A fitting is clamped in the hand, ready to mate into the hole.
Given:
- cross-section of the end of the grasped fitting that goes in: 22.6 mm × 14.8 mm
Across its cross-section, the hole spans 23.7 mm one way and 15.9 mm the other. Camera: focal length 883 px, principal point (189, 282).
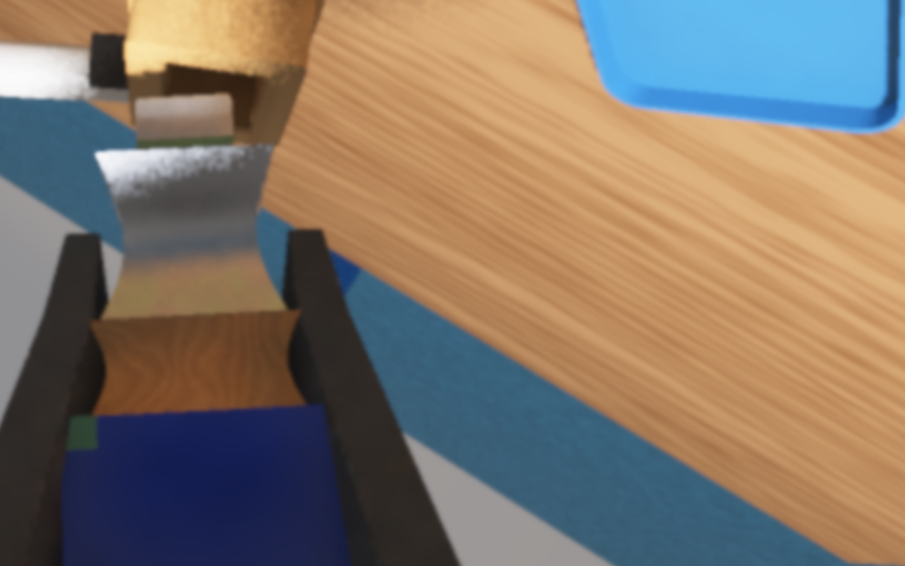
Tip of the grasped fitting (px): (184, 122)
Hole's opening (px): (209, 100)
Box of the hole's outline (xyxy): [163, 63, 263, 132]
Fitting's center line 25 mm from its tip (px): (191, 269)
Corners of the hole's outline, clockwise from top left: (164, 63), (263, 78), (248, 132), (163, 119)
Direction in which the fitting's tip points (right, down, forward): [-0.05, -0.98, 0.20]
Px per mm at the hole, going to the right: 5.8
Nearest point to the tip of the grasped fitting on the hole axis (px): (205, 133)
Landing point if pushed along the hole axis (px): (189, 89)
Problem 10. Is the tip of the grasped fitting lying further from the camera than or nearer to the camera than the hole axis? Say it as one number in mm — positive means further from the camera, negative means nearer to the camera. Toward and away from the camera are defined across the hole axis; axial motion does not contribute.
-3.4
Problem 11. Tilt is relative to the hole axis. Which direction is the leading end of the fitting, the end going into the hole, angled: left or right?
left
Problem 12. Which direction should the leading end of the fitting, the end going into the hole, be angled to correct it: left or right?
right
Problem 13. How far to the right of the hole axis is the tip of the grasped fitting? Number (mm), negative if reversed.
-3.8
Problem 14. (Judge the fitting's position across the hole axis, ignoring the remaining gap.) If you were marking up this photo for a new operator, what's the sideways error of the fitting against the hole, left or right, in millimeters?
Left, 3.8 mm
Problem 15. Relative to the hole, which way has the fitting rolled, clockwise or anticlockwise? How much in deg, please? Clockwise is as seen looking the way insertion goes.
3 degrees anticlockwise
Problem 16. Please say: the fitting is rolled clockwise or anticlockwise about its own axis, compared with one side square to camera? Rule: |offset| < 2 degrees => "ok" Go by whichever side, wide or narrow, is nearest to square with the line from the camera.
ok
